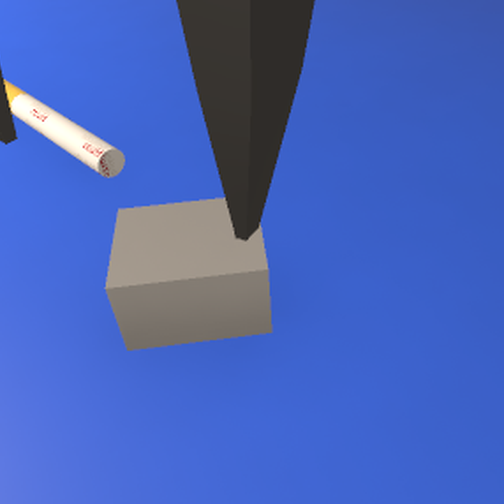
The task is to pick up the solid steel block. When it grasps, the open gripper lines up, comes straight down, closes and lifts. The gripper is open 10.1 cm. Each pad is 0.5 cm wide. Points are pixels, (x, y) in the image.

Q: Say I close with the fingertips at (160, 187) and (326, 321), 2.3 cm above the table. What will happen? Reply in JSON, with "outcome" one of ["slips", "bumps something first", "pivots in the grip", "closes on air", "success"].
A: {"outcome": "slips"}
